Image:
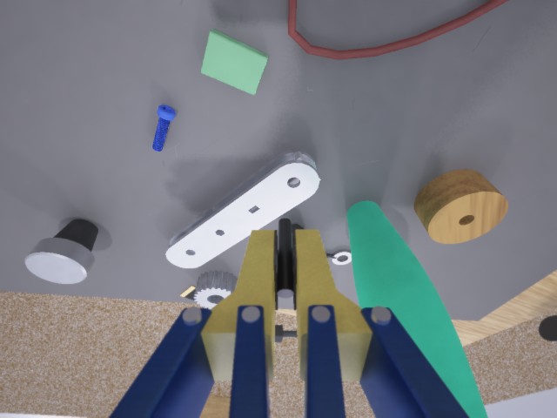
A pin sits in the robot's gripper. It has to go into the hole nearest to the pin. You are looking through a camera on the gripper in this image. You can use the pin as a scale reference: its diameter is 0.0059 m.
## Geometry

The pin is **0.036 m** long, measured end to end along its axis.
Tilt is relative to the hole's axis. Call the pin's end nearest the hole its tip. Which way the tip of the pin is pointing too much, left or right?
It points too much to the right.

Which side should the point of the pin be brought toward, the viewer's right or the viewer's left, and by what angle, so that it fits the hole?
The viewer's left, 3°

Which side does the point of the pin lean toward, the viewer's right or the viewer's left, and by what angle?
The viewer's right, 3°

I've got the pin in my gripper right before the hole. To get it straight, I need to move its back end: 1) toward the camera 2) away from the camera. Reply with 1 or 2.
2

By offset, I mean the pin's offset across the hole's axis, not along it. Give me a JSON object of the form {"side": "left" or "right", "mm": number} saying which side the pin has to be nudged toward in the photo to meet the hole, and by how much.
{"side": "right", "mm": 7}

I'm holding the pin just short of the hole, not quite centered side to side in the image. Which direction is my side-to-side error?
Leftward.

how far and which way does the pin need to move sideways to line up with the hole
7 mm right
